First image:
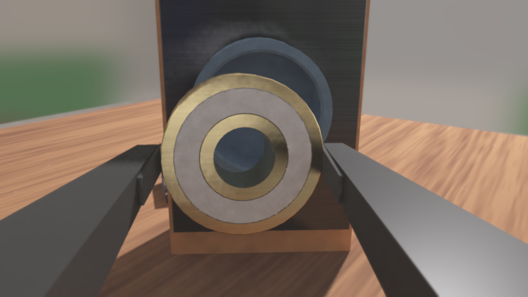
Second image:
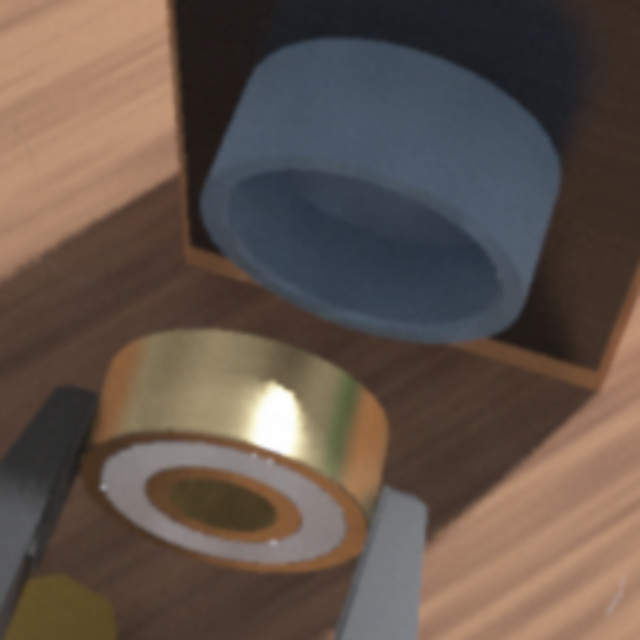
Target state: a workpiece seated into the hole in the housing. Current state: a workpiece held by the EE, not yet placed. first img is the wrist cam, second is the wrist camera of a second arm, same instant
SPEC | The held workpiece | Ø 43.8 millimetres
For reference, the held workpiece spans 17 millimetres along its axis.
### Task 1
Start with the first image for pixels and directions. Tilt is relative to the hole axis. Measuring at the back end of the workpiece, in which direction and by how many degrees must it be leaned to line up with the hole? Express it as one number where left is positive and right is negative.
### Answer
+7°

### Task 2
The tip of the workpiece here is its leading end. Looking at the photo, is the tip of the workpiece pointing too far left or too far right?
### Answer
It's pointing too far left.

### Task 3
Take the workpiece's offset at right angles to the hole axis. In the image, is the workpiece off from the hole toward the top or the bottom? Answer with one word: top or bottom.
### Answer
bottom

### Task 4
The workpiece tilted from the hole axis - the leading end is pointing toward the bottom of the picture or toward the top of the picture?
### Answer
down

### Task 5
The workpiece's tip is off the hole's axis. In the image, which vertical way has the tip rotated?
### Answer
Down
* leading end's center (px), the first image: [237, 145]
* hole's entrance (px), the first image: [261, 113]
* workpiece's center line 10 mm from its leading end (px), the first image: [241, 152]
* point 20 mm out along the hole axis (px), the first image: [264, 127]
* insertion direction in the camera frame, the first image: [-0.05, -0.29, 0.95]
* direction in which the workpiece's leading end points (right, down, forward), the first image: [-0.17, -0.20, 0.97]
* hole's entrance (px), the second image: [359, 255]
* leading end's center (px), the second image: [246, 408]
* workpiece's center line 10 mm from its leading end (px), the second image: [232, 466]
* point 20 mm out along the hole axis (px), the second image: [319, 365]
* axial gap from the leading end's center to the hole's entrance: 28.9 mm
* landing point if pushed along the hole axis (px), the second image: [306, 250]
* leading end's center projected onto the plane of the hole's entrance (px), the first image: [238, 123]
